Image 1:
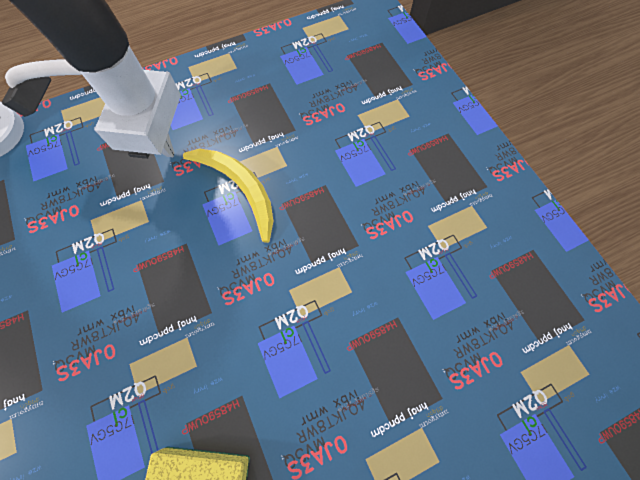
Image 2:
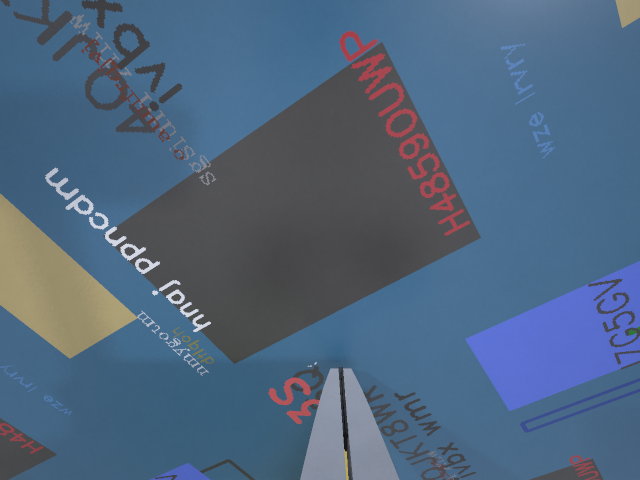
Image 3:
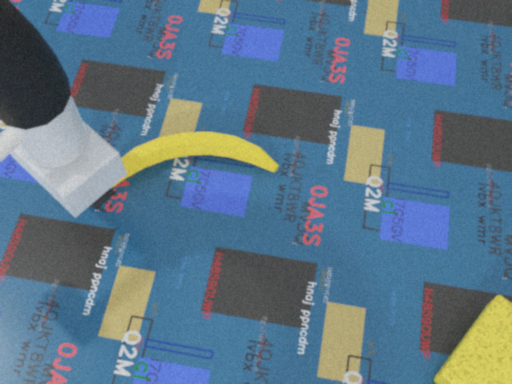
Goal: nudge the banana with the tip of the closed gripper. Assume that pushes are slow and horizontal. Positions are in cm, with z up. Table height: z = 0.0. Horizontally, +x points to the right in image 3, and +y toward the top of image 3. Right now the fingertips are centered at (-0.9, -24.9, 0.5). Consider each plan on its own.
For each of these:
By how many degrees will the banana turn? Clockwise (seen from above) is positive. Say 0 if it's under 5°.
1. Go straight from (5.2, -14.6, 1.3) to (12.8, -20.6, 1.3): 20
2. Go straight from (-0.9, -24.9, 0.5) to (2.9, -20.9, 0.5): 10
